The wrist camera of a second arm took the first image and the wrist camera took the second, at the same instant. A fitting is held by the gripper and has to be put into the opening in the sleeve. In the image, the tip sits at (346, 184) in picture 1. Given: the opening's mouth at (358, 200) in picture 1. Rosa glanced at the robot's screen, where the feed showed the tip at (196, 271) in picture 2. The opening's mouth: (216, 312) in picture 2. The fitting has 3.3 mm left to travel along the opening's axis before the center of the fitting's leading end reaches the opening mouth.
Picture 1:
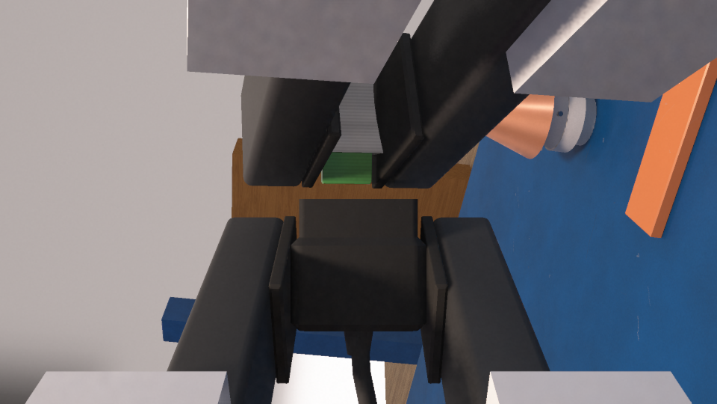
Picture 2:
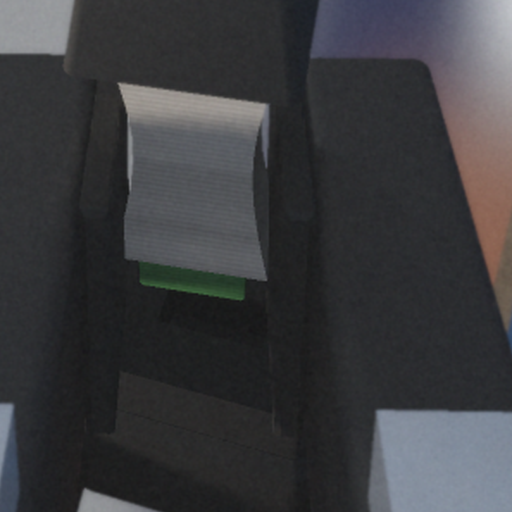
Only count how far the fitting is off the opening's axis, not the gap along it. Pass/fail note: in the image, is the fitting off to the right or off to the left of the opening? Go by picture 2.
Off to the left
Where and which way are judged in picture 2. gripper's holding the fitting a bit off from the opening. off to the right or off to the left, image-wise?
to the left
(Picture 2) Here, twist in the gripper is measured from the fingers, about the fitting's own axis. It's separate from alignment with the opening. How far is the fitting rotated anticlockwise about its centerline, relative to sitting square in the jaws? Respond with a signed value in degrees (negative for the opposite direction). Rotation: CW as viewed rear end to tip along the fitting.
-10
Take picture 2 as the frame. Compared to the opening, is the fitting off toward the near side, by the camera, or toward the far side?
Toward the far side, 2.2 mm.
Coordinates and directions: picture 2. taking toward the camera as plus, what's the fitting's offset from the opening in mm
-2.2 mm
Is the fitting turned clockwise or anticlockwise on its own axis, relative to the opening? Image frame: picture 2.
anticlockwise
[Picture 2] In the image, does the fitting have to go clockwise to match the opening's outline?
Yes.
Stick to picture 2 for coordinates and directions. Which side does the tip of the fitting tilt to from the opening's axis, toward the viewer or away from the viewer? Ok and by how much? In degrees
away, 2°
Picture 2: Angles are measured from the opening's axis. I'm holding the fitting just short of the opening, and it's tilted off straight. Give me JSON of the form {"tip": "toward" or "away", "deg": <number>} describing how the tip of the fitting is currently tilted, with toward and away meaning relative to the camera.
{"tip": "away", "deg": 2}
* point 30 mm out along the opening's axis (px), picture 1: (358, 48)
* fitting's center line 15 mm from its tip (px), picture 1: (346, 108)
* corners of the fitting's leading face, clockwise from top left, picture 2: (152, 244), (249, 259), (241, 300), (142, 284)
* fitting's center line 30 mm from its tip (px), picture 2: (199, 55)
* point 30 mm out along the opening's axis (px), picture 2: (223, 95)
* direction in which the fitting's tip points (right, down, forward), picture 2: [0.00, 0.66, 0.75]
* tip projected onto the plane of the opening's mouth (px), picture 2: (196, 292)
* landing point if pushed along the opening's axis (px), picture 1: (346, 200)
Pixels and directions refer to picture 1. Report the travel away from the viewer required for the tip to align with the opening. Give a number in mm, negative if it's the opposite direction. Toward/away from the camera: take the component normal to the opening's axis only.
-1.6
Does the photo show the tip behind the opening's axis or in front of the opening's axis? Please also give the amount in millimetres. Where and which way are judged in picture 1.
behind, 1.6 mm
